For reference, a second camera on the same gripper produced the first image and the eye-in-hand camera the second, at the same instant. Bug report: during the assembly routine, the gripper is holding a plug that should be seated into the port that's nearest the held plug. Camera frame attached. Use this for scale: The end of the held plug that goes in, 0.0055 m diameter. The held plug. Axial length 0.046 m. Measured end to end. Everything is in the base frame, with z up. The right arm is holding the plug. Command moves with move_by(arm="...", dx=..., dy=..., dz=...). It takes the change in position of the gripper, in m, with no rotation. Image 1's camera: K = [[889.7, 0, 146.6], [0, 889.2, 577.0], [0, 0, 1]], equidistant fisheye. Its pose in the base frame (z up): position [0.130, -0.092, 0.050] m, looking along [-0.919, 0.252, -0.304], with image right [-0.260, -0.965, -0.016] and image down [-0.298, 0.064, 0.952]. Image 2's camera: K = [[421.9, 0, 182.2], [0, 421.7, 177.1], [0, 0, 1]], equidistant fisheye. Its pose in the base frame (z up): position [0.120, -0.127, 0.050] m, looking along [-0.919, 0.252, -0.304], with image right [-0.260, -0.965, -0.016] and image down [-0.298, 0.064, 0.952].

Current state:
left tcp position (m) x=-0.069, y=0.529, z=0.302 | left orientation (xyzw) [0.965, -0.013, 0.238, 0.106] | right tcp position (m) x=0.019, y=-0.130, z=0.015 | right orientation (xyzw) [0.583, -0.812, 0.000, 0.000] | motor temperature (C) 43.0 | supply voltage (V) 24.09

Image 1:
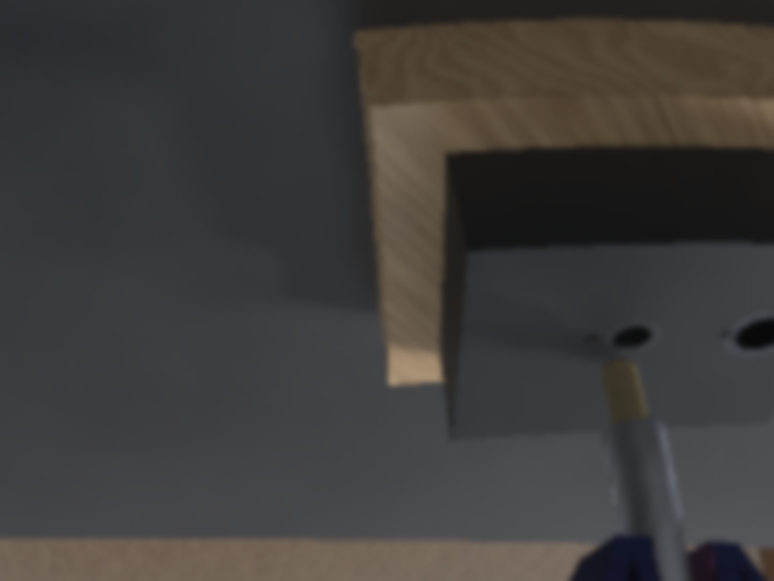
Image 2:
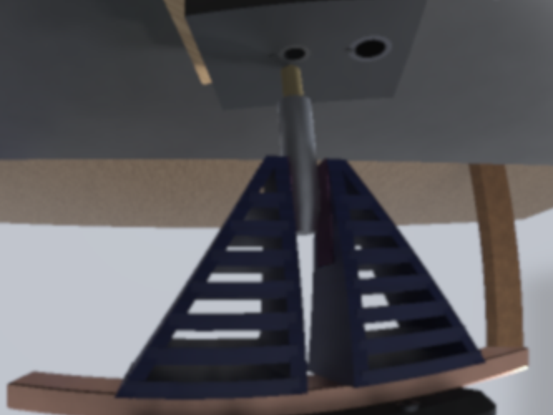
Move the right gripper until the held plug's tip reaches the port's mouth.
move_by(arm="right", dx=0.005, dy=-0.002, dz=-0.001)

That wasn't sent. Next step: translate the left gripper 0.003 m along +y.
move_by(arm="left", dx=0.000, dy=0.003, dz=0.000)
